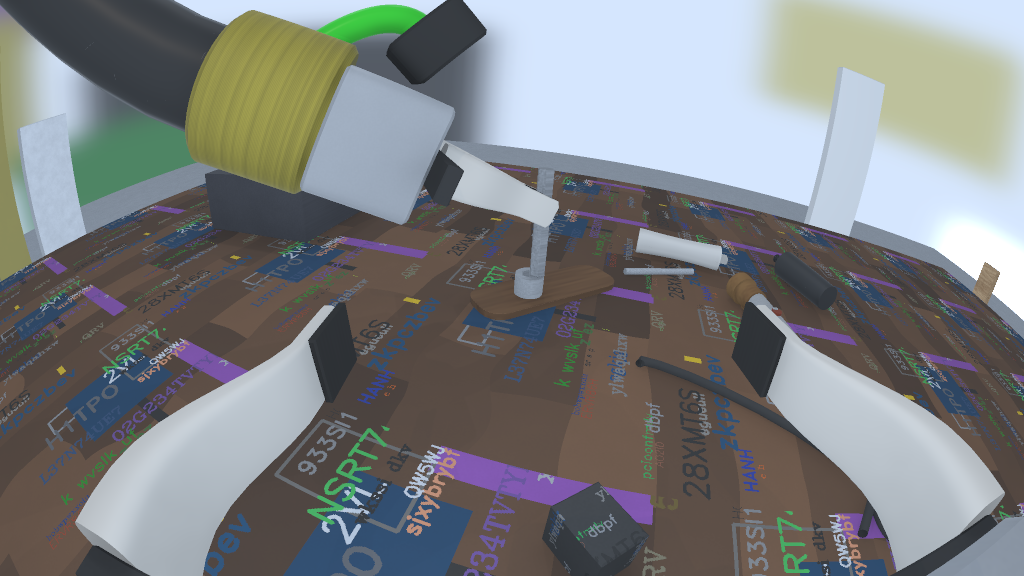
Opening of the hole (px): (529,273)
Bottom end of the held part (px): (536,274)
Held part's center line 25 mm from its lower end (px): (540,232)
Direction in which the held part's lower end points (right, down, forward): [-0.07, 0.89, 0.45]
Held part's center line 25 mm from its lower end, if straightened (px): (541,232)
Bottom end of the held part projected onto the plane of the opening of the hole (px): (536,276)

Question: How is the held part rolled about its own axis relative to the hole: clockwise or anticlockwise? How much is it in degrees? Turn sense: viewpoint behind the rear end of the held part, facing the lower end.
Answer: Unclear from this view: somewhere between 24 degrees clockwise and 5 degrees anticlockwise. A closer look or another angle would help.

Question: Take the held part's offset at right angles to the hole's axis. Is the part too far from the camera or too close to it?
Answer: Too close to the camera, by 2.7 mm.

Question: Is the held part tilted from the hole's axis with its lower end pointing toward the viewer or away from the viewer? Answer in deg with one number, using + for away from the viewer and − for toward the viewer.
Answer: -1
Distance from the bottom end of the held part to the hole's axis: 4.8 mm
